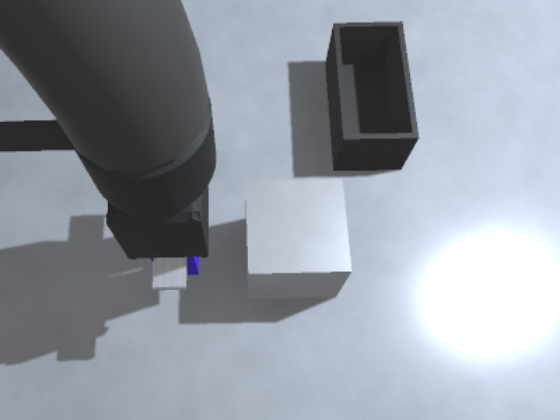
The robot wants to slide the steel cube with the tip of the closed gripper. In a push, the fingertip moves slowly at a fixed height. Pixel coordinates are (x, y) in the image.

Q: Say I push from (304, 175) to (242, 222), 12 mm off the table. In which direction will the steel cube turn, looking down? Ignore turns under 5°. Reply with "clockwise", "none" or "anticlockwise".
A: anticlockwise
